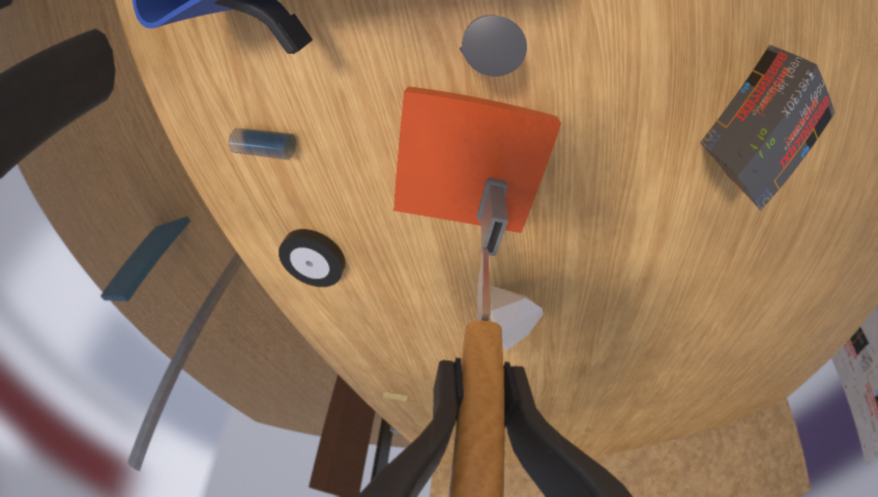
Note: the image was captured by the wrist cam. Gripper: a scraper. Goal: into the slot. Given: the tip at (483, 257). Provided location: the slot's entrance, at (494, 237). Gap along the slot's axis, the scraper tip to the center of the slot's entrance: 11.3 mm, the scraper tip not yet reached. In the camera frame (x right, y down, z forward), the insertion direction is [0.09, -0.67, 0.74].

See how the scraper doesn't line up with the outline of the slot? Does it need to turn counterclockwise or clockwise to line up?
clockwise
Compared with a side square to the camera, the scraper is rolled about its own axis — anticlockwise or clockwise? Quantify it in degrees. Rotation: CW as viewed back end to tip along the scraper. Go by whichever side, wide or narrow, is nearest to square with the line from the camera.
clockwise, 7°
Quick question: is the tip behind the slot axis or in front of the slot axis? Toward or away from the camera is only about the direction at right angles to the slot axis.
behind
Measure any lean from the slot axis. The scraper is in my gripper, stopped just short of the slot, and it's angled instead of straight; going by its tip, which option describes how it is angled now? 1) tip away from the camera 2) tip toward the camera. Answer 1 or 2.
1
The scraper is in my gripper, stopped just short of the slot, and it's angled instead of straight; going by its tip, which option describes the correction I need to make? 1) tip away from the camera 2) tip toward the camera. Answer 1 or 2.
2
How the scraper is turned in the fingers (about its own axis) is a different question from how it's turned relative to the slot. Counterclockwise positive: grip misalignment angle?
+6°
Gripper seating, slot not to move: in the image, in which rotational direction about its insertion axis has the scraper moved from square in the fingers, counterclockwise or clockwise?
Counterclockwise
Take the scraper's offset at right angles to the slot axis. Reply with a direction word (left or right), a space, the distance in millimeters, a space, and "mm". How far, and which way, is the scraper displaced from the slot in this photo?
left 5.5 mm
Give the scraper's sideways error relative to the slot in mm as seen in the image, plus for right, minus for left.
-5.5 mm
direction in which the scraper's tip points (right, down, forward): [0.11, -0.53, 0.84]
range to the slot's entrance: 15.6 cm
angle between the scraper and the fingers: 12°
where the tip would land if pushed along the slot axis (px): (482, 241)
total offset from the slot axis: 5.8 mm
